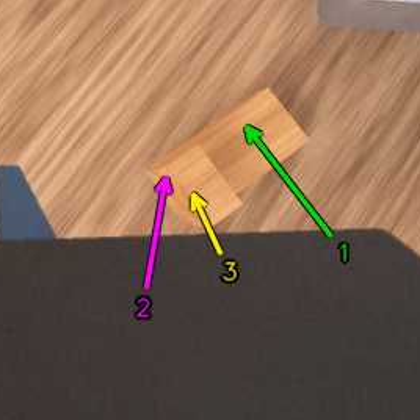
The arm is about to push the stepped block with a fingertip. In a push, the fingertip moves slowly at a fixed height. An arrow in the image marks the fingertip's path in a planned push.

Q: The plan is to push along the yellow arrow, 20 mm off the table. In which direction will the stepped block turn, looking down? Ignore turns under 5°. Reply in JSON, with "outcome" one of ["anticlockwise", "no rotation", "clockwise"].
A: {"outcome": "clockwise"}
